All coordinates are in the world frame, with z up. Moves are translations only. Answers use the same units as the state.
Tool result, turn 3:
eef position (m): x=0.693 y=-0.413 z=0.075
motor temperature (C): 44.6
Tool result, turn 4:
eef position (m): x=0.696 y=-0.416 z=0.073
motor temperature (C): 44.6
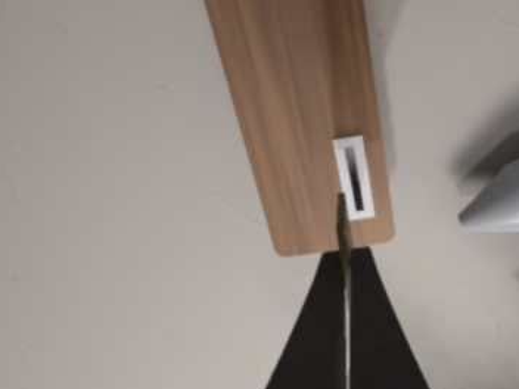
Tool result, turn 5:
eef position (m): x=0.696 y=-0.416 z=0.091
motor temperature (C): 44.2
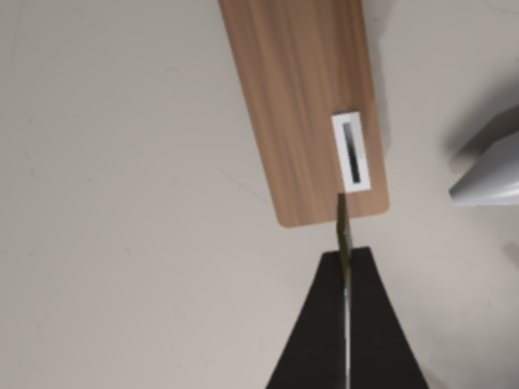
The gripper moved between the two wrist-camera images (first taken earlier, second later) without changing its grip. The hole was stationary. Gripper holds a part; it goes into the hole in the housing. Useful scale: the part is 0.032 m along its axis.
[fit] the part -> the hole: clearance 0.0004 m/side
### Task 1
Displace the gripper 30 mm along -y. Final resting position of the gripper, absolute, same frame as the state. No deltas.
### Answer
x=0.696 y=-0.446 z=0.091
